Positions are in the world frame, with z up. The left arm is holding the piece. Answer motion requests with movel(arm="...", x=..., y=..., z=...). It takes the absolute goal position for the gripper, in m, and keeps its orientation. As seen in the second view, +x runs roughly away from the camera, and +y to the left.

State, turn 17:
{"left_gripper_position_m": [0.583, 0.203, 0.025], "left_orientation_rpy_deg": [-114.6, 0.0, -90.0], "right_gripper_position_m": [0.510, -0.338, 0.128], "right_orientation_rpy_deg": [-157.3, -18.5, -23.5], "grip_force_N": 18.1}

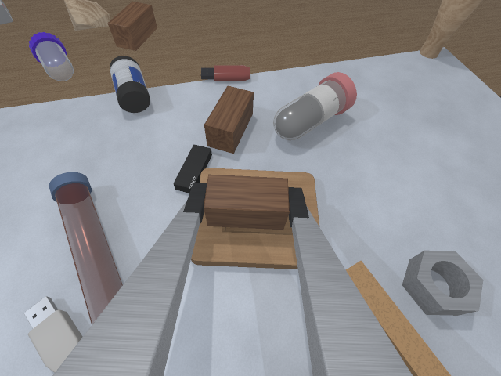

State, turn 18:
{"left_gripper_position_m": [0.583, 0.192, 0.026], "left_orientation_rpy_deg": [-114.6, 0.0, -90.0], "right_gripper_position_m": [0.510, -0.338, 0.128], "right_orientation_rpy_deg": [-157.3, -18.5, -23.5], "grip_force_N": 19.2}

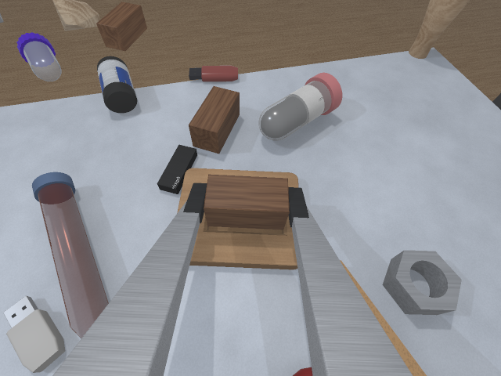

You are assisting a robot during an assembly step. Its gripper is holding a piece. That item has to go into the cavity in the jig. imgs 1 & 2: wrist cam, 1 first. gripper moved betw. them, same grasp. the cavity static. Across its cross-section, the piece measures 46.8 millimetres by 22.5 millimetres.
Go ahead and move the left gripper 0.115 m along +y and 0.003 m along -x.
movel(arm="left", x=0.580, y=0.307, z=0.026)
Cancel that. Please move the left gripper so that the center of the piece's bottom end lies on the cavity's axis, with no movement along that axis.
movel(arm="left", x=0.584, y=0.192, z=0.026)
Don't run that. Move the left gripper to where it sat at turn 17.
movel(arm="left", x=0.583, y=0.203, z=0.025)
